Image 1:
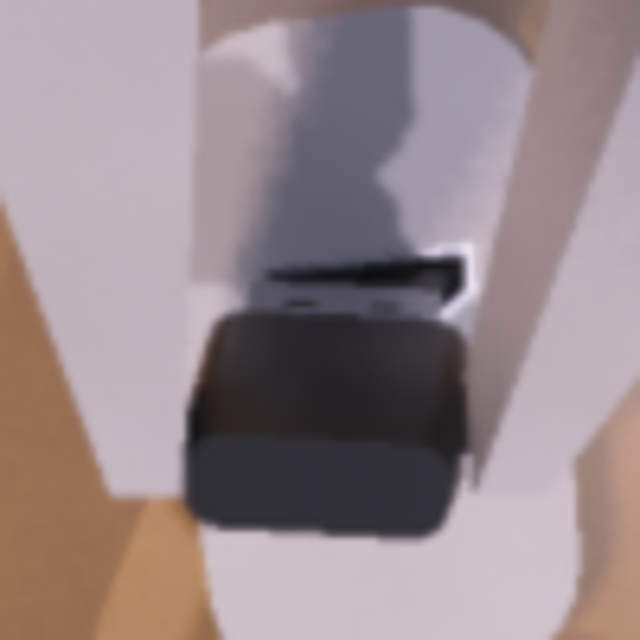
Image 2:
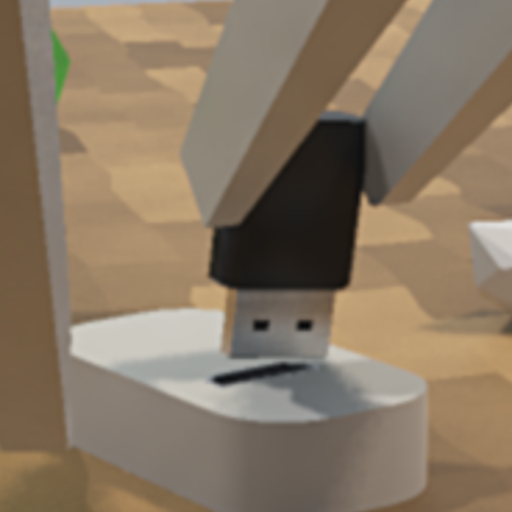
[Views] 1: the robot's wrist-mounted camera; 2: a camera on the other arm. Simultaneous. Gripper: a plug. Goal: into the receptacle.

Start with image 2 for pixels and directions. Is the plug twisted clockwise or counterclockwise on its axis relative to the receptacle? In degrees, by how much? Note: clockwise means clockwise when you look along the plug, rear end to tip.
Clockwise, 8 deg
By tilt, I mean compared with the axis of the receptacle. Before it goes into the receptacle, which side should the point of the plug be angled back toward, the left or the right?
It should be angled back toward the right.
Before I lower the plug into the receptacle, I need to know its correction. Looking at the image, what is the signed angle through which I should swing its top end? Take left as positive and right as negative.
7°
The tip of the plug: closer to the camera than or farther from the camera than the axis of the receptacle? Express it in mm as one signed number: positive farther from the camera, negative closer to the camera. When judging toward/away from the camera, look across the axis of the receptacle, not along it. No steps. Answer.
1.6
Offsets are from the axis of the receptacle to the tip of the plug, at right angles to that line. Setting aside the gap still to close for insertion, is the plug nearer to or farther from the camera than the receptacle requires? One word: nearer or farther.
farther
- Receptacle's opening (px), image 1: (372, 292)
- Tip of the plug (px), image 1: (345, 313)
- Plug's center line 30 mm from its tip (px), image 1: (316, 485)
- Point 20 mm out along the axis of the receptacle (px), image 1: (393, 409)
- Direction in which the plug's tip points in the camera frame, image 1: [0.13, -0.46, 0.88]
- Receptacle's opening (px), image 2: (258, 373)
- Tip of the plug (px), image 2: (270, 353)
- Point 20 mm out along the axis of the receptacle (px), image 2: (256, 216)
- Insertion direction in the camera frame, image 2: [0.03, 0.94, 0.33]
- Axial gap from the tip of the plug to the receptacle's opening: 2.0 mm
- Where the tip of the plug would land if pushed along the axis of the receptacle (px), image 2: (270, 369)
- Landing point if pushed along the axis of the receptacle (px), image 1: (343, 302)
